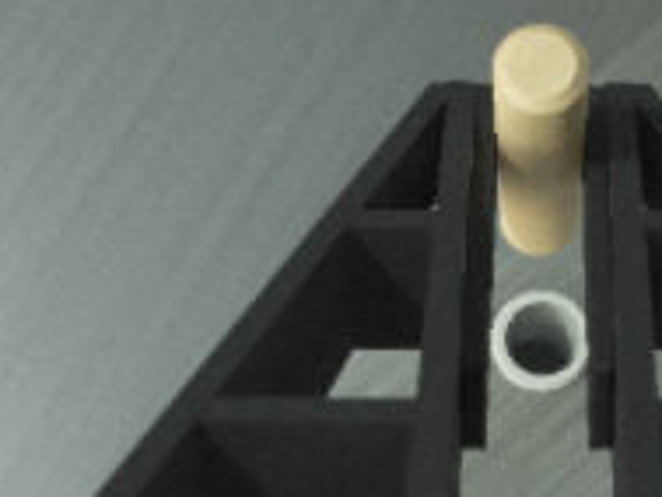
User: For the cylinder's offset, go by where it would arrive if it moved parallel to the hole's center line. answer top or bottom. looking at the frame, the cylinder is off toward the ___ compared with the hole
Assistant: top
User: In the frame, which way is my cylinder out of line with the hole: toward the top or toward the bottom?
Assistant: top
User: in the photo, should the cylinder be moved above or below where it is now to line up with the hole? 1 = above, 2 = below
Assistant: 2
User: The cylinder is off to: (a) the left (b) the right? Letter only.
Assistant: a
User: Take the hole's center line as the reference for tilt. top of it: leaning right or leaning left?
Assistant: left
